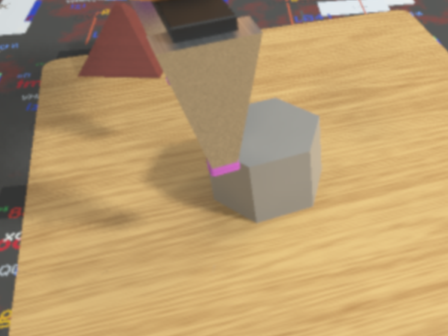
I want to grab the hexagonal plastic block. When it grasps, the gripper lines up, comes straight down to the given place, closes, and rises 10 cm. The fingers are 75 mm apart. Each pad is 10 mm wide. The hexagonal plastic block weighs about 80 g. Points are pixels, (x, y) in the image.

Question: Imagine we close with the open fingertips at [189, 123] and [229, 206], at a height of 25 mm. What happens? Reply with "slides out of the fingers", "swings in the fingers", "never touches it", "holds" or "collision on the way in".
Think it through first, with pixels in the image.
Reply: Way in: clear.
The fingers overlap it by 11 mm from their tips.
They meet a corner or a slope.
That's too steep for friction to hold.
Answer: slides out of the fingers
